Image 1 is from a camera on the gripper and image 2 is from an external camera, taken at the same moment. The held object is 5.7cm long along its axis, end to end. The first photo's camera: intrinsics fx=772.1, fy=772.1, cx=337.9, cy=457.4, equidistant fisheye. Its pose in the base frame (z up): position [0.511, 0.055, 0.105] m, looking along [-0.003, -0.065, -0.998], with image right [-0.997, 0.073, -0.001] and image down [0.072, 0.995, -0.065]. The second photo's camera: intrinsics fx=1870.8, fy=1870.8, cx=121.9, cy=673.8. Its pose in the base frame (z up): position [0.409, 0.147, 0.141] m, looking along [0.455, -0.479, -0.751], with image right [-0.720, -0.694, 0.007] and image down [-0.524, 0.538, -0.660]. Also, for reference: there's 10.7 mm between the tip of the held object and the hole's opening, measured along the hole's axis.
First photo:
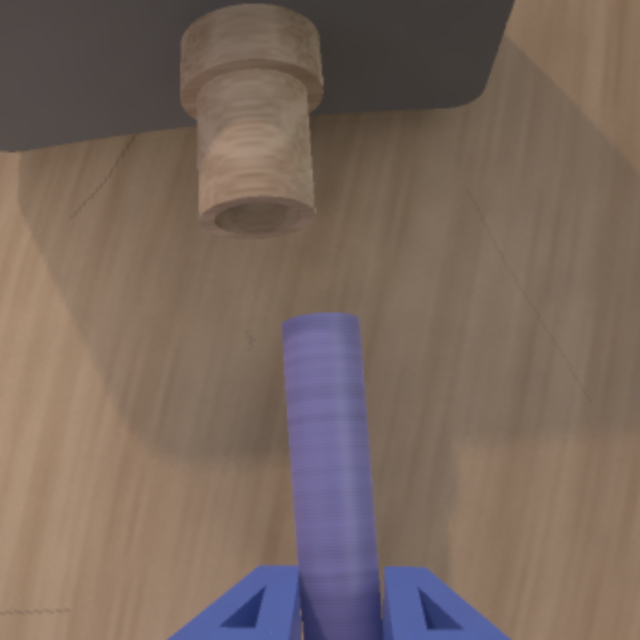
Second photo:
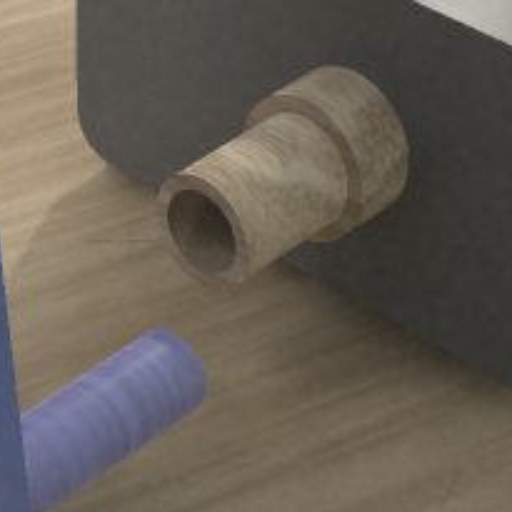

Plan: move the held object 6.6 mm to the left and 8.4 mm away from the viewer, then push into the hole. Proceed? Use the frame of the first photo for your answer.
No. That move goes the wrong way. Shift the held object 6.6 mm to the left and 8.4 mm toward the viewer. Then slide it straight in.
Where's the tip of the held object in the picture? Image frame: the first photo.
(320, 322)
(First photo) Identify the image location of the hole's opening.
(257, 219)
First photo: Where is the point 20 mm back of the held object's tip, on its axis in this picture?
(332, 488)
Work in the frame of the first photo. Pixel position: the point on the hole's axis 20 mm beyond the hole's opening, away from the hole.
(266, 391)
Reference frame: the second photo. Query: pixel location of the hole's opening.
(201, 232)
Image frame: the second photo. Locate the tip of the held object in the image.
(173, 369)
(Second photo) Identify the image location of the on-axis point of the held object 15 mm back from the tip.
(73, 437)
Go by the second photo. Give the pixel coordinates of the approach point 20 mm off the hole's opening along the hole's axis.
(67, 317)
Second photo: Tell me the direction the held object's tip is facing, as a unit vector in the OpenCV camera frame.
[0.69, -0.54, 0.48]
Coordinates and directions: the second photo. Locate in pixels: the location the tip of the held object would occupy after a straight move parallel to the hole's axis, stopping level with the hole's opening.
(241, 324)
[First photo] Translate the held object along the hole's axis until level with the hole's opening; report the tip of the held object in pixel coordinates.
(314, 240)
